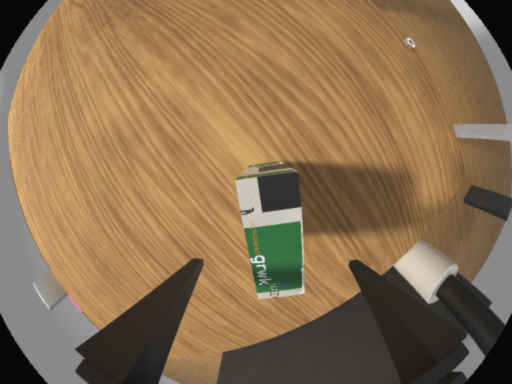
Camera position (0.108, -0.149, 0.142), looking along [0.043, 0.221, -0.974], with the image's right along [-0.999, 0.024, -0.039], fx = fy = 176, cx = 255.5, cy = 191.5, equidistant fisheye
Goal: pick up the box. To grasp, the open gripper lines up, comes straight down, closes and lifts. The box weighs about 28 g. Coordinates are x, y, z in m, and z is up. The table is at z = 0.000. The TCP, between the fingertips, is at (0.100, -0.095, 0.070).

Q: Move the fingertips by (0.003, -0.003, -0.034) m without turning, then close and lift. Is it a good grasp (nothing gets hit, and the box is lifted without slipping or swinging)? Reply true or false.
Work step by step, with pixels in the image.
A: Open fingertips: (213, 229) and (325, 232)
Their height above the table: 0.036 m
Way in: clear.
The fingers overlap it by 0.042 m from their tips.
Width at the pads: 0.025 m
Once gripped, the pads press on it about 5° from head-on.
Weight: about 28 g
Center of mass: (271, 215), 0.013 m horizontally from the middle of where it's gripped
The pads can hold that.
Answer: true
